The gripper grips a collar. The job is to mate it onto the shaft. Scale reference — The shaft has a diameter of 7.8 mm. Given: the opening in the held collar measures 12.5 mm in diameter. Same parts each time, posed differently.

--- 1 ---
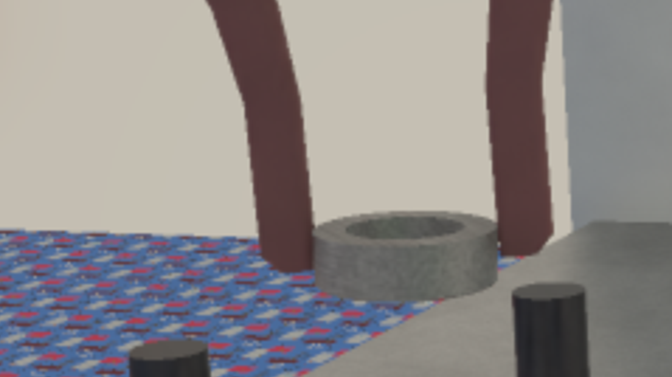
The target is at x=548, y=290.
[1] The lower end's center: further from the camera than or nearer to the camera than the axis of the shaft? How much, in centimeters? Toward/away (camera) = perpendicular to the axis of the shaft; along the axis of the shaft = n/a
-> Further, 0.20 cm

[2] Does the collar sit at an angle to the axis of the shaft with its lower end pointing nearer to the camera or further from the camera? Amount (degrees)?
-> 0°

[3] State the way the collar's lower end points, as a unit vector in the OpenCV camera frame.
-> [0.02, 0.98, 0.20]

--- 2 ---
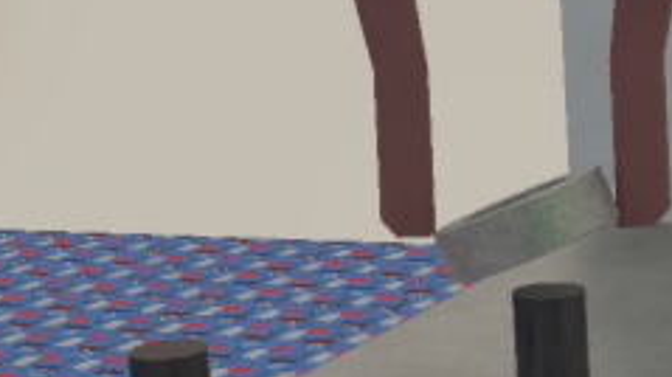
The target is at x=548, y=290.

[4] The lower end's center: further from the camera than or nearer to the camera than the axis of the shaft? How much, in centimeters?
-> Further, 0.49 cm

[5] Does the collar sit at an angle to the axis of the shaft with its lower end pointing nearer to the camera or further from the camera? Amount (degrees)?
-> Nearer, 6°

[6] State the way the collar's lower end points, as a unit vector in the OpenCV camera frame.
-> [0.38, 0.92, 0.08]

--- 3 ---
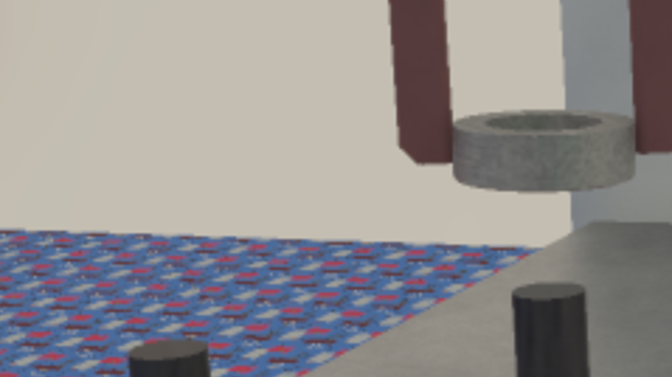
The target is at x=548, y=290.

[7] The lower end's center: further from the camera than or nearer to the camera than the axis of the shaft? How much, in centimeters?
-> Further, 0.60 cm

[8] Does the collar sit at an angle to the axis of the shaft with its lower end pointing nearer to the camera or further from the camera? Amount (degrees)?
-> 0°

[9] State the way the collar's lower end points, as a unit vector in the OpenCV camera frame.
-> [0.02, 0.98, 0.21]

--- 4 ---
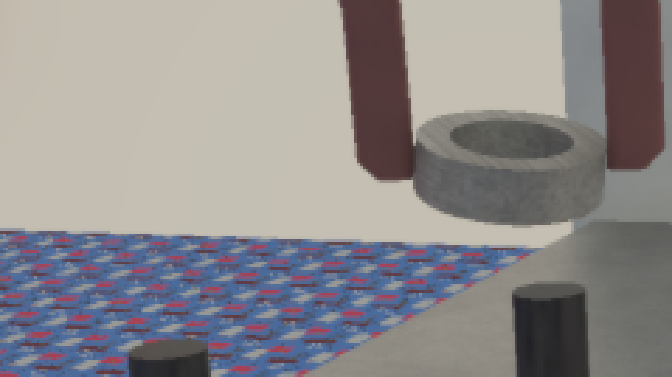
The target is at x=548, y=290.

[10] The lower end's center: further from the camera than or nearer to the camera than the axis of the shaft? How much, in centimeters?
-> Nearer, 0.29 cm

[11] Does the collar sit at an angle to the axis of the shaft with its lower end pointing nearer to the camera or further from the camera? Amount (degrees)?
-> Further, 9°

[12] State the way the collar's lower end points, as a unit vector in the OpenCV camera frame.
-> [-0.06, 0.93, 0.36]

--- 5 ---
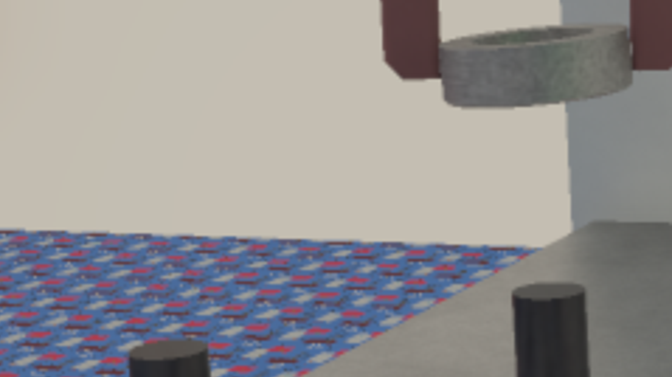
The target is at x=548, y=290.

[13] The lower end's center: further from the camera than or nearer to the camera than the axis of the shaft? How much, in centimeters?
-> Nearer, 0.10 cm

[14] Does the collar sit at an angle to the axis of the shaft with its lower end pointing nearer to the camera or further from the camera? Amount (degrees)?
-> 0°

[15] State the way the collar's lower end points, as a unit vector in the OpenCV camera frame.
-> [0.10, 0.97, 0.20]

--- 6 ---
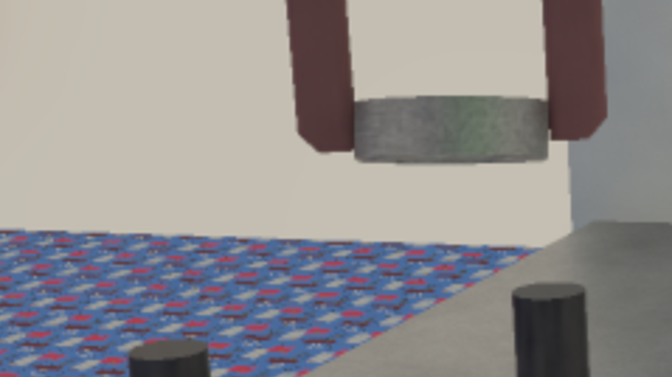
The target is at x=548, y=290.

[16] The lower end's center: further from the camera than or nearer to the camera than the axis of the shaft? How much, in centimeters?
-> Nearer, 0.66 cm

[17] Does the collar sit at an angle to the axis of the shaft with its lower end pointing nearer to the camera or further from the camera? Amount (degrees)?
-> Nearer, 11°

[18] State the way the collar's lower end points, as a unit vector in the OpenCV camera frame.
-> [0.01, 1.00, 0.01]
